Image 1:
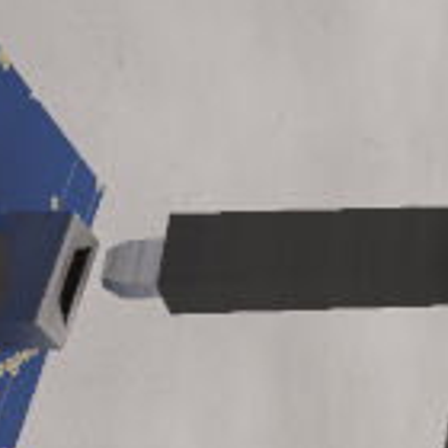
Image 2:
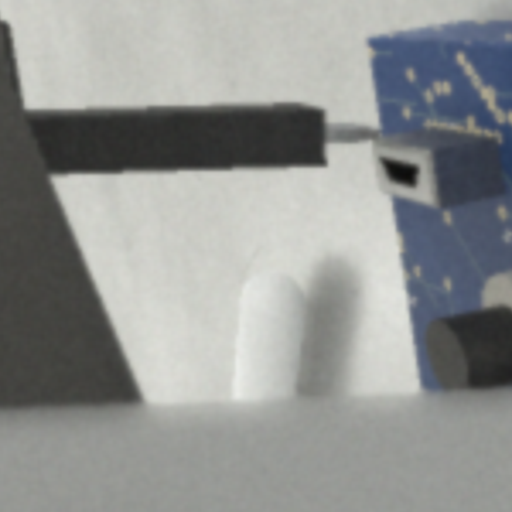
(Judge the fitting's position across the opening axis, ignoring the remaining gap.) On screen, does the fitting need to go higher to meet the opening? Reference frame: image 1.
No
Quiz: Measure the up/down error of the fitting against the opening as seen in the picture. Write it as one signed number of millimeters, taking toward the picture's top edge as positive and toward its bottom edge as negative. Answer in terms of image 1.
+1 mm
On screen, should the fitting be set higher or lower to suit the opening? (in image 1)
lower
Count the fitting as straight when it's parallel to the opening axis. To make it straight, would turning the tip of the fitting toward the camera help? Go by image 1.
No
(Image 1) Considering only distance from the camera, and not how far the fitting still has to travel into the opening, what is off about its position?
It is too far from the camera
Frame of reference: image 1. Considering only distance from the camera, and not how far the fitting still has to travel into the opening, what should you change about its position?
Move it closer to the camera
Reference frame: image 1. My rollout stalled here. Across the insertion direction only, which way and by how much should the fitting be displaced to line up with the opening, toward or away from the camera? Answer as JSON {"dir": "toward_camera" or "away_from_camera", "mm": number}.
{"dir": "toward_camera", "mm": 5}
